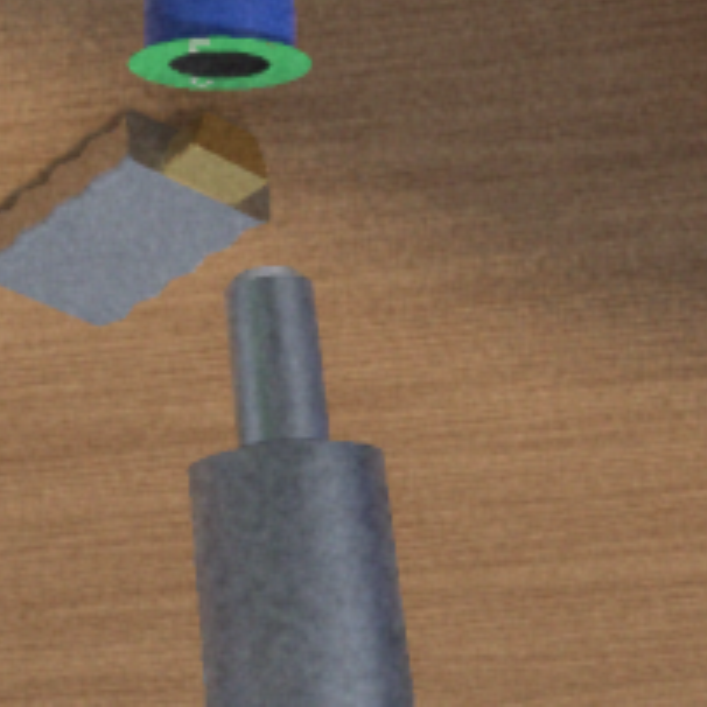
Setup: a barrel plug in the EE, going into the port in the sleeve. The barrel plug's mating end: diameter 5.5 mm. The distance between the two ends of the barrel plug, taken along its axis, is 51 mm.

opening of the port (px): [219, 64]
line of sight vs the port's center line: 74 degrees
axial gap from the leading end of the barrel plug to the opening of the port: 11.9 mm
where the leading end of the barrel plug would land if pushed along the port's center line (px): [264, 84]
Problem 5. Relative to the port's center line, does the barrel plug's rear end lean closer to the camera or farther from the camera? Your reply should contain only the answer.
closer
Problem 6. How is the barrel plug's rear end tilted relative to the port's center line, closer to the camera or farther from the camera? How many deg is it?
6 degrees closer
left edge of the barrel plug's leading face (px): [235, 277]
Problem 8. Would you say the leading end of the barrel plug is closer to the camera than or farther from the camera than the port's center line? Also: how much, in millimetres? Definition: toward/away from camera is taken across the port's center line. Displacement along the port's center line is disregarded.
4.5 mm farther
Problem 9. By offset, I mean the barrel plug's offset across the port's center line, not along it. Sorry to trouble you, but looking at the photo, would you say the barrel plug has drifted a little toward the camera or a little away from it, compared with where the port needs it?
away
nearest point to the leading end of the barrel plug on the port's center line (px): [220, 261]
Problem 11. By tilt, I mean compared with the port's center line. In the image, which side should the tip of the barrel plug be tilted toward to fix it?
Right
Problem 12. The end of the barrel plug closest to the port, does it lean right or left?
It leans left.
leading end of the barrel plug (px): [266, 275]
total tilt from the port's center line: 8 degrees
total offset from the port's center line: 5.3 mm
